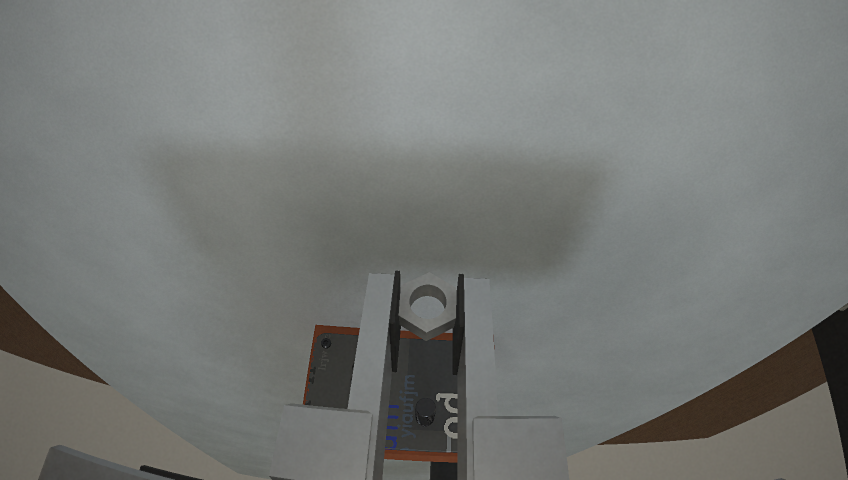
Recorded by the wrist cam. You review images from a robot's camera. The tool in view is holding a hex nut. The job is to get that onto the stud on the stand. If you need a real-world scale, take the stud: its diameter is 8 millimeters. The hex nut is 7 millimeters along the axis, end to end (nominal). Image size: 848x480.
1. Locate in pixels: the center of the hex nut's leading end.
(427, 312)

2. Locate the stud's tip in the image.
(425, 407)

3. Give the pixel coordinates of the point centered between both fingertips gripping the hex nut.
(428, 299)

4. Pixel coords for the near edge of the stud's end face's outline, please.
(425, 416)

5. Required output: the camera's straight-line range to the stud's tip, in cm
17.8 cm

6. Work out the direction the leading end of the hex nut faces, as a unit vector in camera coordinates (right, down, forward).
[-0.04, 0.49, 0.87]

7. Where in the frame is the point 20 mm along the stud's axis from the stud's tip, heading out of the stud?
(427, 391)

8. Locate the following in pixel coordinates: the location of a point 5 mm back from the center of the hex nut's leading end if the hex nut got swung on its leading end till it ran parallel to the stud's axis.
(428, 302)

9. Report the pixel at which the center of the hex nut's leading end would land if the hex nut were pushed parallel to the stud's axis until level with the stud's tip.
(422, 399)

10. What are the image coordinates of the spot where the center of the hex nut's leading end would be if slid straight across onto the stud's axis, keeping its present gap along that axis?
(432, 323)

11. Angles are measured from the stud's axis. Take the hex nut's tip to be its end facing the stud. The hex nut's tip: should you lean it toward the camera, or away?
toward

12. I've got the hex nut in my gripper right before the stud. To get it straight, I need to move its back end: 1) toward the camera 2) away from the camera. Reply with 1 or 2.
2

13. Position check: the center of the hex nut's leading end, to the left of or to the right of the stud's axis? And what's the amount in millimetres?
Left, 2 mm

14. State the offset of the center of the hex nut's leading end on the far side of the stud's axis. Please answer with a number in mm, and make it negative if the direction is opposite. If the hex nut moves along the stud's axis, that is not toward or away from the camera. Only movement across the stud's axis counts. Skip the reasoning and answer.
3
